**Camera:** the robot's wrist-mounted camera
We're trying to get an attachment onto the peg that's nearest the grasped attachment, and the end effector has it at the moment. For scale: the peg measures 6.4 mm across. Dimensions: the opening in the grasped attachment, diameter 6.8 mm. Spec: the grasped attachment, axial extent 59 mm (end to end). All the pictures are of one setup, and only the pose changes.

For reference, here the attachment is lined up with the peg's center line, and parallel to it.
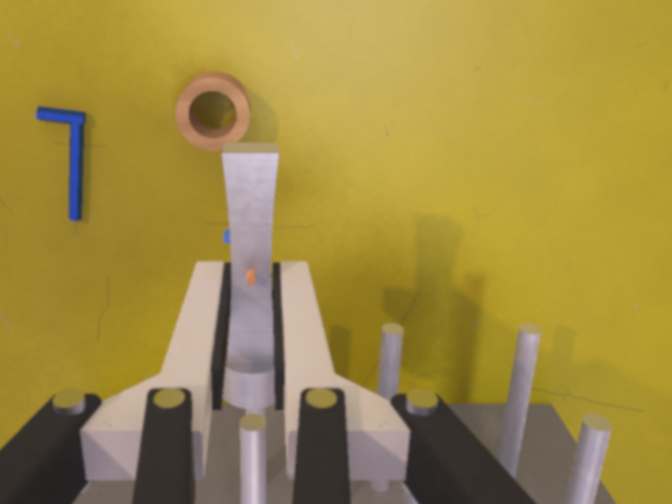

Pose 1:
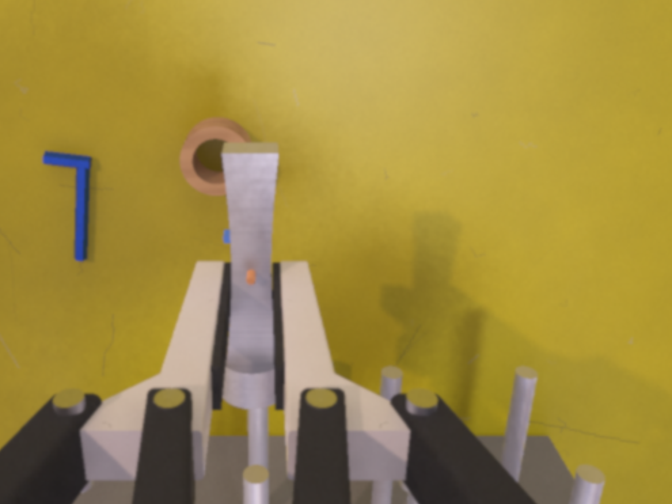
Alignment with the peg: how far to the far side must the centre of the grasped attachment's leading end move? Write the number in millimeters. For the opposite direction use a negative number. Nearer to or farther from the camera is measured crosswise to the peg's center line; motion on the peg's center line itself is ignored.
-1
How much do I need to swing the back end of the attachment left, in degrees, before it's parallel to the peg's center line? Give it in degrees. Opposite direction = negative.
0

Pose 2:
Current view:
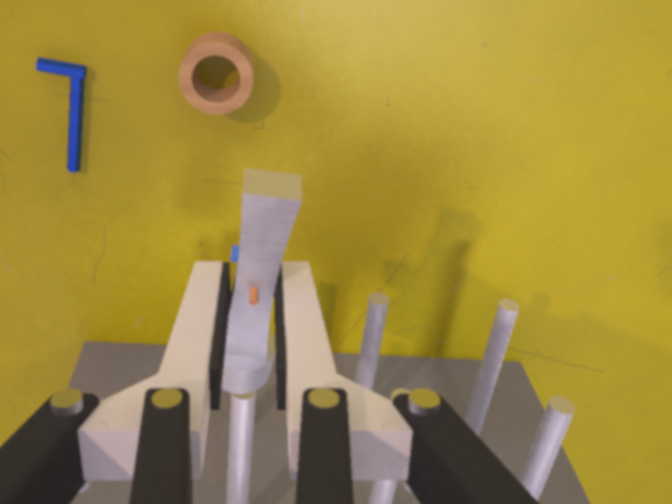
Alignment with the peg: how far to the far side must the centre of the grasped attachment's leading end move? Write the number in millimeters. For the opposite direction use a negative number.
1
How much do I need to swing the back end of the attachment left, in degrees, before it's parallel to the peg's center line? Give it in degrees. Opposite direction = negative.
5

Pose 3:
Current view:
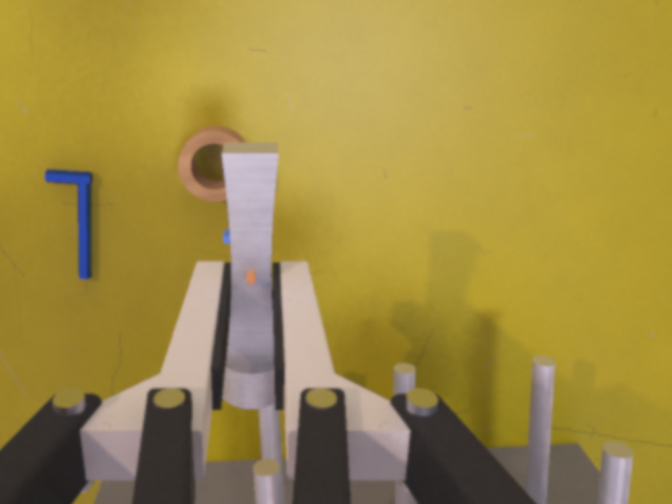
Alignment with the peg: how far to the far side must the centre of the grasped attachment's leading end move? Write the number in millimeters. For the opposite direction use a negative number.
-3
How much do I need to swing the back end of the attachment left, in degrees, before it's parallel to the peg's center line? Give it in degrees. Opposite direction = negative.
3

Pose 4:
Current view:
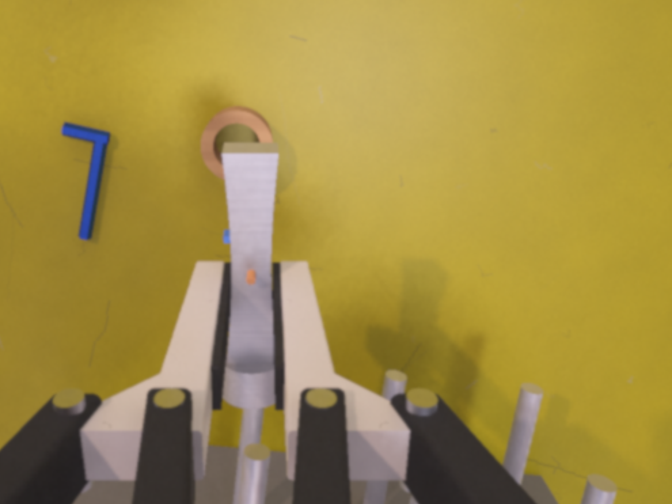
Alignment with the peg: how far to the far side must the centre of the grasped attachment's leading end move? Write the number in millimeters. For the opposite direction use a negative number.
-4
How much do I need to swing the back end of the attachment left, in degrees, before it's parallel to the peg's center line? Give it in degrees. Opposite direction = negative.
-6

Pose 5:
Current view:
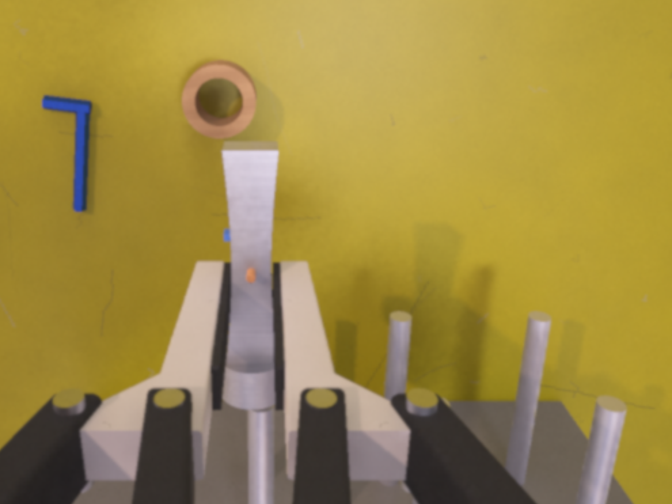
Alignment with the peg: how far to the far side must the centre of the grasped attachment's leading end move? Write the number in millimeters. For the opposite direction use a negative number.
0
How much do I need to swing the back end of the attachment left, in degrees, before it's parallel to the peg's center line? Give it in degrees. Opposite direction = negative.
0

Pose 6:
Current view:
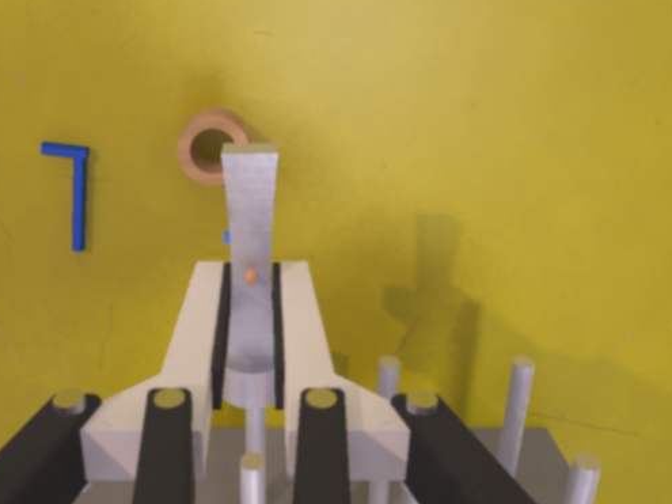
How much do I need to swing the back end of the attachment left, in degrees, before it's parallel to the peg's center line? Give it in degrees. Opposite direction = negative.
0

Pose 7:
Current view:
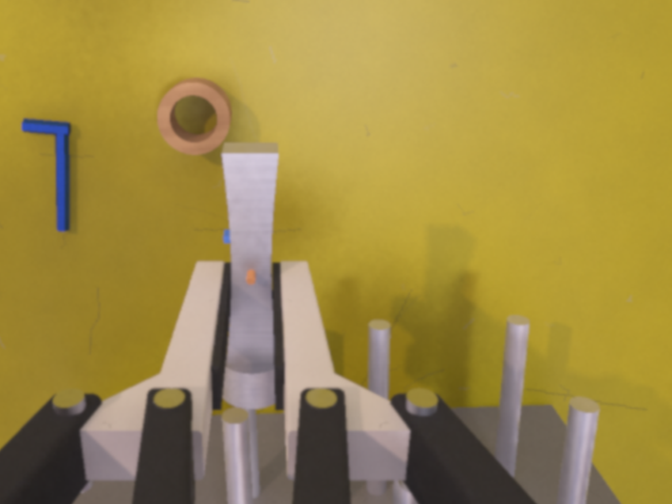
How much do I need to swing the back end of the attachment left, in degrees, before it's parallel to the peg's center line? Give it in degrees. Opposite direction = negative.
2
